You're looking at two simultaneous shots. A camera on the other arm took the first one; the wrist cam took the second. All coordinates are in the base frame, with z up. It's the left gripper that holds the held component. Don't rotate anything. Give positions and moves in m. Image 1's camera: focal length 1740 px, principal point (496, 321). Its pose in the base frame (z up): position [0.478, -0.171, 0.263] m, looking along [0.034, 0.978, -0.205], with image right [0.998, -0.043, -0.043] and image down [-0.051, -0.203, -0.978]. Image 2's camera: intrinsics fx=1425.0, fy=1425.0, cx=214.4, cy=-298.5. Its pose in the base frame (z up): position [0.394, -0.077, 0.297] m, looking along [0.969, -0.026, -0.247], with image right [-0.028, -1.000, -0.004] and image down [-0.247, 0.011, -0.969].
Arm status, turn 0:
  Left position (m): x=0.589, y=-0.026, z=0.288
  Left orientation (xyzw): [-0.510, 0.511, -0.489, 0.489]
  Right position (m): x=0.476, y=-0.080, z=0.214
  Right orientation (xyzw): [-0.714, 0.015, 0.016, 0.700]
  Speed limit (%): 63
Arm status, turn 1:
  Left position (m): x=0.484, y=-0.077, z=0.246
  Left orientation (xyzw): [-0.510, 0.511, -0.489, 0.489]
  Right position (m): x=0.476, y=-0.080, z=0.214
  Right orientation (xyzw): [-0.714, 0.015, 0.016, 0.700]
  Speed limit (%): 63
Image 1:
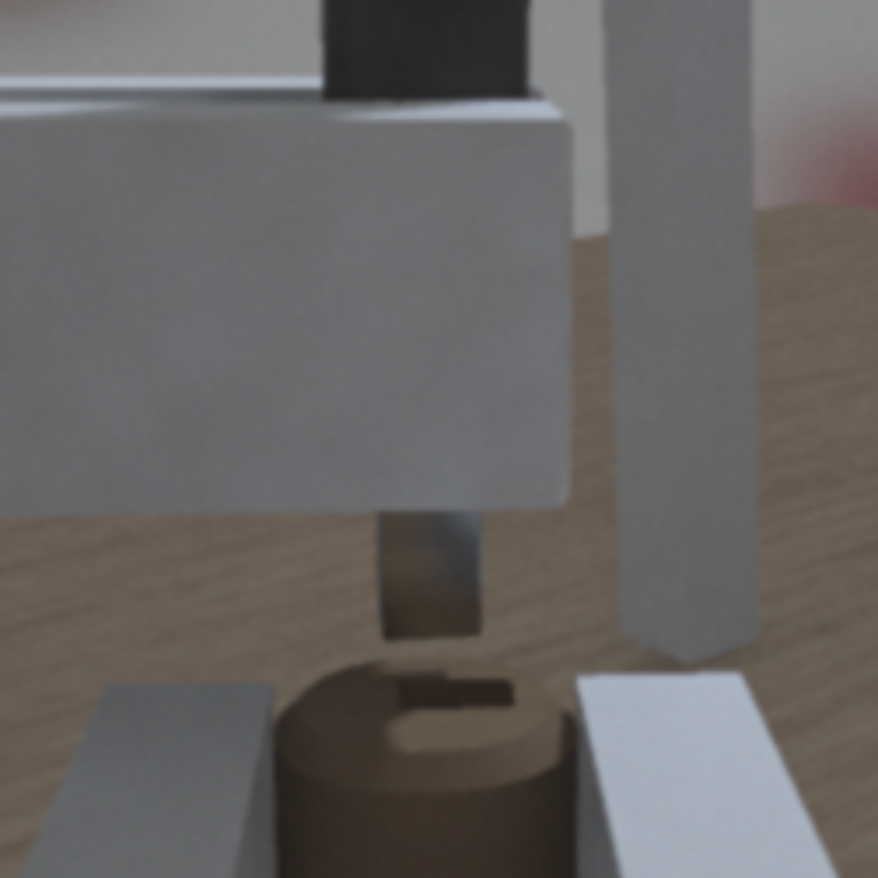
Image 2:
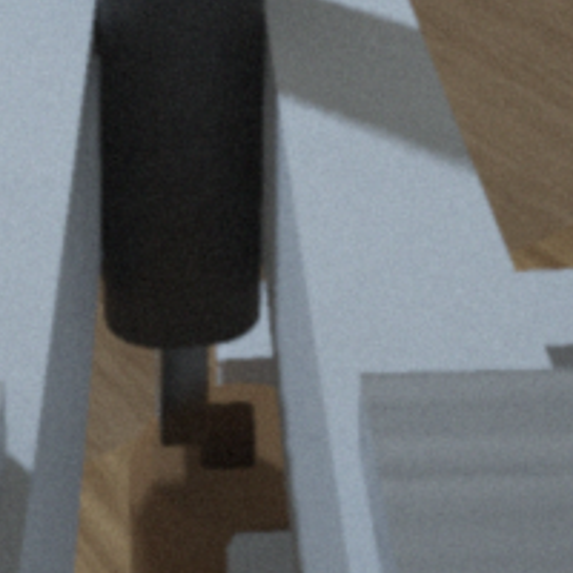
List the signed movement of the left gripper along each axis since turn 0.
x=-0.105, y=-0.051, z=-0.042
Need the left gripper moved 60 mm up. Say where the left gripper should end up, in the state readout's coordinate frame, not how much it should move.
x=0.484, y=-0.077, z=0.306
